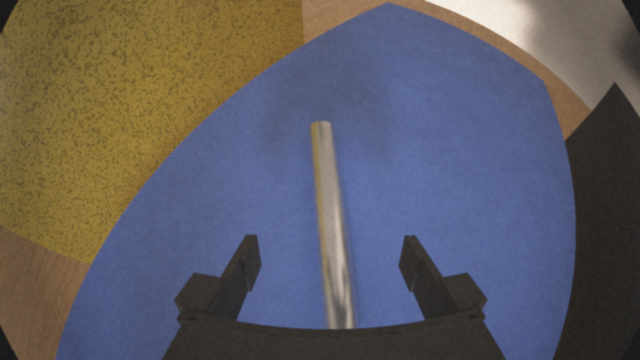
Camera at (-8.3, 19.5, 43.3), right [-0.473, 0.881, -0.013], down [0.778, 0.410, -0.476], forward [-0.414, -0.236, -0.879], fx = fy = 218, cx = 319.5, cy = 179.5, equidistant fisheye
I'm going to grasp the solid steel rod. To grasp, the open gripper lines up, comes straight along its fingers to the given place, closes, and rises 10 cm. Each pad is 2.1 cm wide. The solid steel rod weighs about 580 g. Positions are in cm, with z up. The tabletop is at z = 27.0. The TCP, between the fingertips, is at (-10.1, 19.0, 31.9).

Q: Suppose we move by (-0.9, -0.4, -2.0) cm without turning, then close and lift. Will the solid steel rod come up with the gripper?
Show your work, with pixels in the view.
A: Open fingertips: (269, 241) and (389, 241)
Their height above the table: 2.9 cm
Way in: clear.
The fingers overlap it by 0.2 cm from their tips.
They meet a corner or a slope.
That's too steep for friction to hold.
Answer: No

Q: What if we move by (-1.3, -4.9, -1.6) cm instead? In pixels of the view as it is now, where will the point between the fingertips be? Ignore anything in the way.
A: (271, 204)

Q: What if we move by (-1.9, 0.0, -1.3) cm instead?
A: (345, 228)
